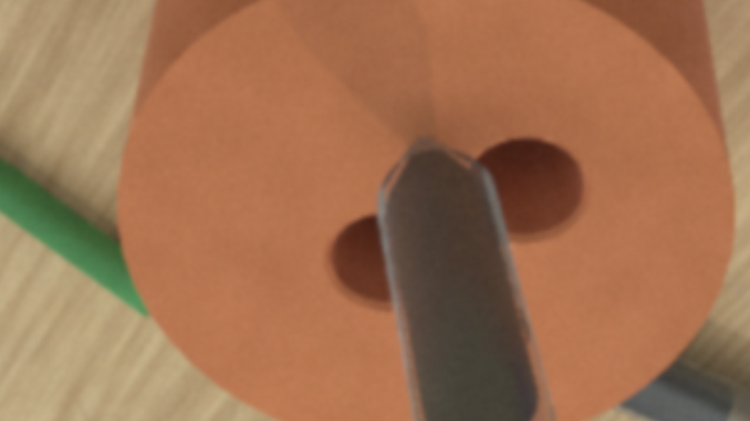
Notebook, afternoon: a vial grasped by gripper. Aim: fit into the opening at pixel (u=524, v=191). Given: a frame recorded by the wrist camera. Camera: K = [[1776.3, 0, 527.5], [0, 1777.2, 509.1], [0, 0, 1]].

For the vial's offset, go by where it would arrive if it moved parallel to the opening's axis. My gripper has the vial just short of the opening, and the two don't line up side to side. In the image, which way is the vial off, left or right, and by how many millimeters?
Left, 11 mm

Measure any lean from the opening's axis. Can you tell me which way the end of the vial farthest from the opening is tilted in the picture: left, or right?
Right

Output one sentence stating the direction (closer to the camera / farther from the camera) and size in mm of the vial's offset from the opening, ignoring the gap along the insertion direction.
The vial is 6 mm closer to the camera.

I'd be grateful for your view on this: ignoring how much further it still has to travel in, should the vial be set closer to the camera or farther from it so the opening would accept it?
farther

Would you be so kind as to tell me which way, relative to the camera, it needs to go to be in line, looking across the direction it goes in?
Away from the camera

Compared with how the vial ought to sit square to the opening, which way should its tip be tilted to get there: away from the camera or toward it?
Toward it

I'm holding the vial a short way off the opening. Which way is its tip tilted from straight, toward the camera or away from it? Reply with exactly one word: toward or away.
away
